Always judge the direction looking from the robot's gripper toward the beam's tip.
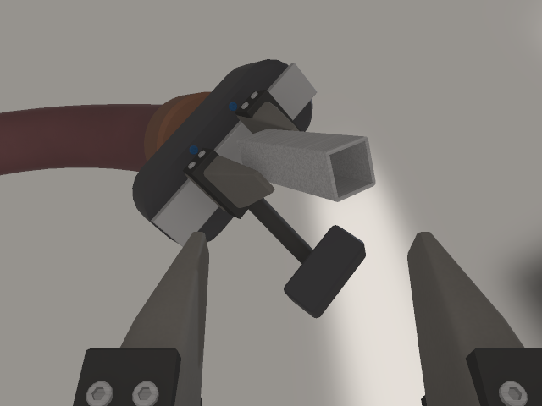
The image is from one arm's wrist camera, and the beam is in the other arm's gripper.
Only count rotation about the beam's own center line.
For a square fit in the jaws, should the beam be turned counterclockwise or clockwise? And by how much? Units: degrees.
clockwise, 29 deg
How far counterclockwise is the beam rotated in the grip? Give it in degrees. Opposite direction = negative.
29
